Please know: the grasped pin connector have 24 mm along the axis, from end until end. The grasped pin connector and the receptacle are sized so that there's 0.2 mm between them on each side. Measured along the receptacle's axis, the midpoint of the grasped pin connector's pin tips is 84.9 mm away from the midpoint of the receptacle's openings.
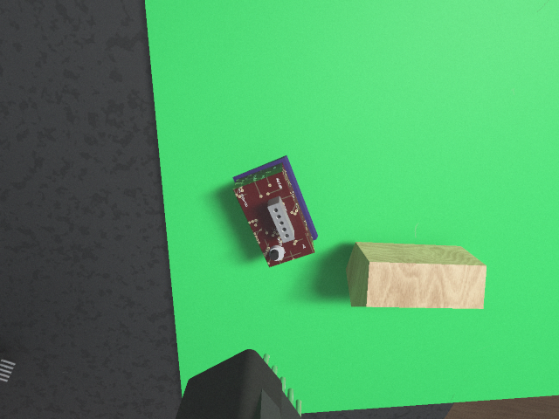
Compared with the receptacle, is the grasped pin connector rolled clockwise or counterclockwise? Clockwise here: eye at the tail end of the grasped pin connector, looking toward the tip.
counterclockwise
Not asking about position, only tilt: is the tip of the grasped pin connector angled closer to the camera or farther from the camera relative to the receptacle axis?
farther
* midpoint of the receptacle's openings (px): (281, 223)
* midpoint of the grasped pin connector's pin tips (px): (282, 379)
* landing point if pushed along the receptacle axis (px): (283, 222)
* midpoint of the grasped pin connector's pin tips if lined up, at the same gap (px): (279, 379)
